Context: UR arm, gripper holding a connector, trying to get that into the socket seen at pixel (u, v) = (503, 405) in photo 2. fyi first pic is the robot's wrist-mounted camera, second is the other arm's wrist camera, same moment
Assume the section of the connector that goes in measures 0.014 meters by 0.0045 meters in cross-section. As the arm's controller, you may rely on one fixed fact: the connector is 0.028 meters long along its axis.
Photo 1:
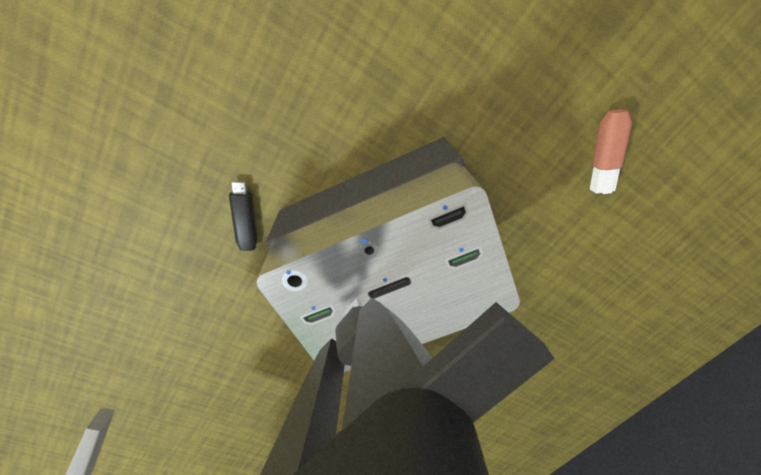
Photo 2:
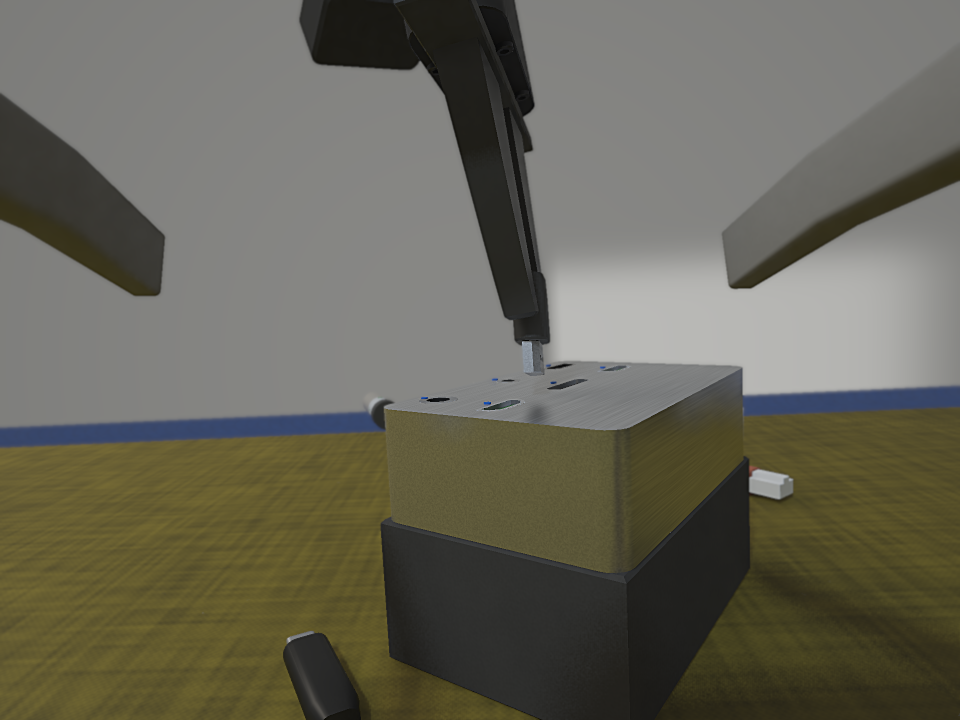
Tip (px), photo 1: (350, 311)
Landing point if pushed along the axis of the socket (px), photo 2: (535, 394)
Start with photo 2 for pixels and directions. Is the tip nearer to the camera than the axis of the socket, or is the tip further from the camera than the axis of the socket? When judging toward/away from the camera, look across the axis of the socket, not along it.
Further
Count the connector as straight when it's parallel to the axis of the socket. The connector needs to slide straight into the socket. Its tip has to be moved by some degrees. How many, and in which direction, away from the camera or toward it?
12 degrees, away from the camera.
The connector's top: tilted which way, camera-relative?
Away from the camera.
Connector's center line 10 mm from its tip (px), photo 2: (532, 339)
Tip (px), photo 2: (534, 374)
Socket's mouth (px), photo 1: (318, 315)
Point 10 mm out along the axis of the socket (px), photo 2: (501, 367)
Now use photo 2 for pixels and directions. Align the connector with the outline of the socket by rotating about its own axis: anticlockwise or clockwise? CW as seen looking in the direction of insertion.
Clockwise
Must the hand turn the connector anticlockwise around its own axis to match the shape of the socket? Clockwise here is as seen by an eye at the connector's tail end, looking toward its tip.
No
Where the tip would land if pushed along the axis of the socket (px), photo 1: (350, 303)
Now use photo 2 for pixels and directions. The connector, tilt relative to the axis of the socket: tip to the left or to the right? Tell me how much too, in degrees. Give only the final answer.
1 degree right
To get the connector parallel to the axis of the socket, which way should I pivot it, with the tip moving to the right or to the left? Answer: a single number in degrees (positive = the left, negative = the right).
+1
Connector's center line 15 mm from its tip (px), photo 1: (353, 329)
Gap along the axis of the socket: 5.9 mm
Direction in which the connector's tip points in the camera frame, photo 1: [-0.16, -0.31, 0.94]
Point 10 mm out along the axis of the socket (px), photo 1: (316, 330)
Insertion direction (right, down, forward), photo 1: [-0.06, -0.48, 0.87]
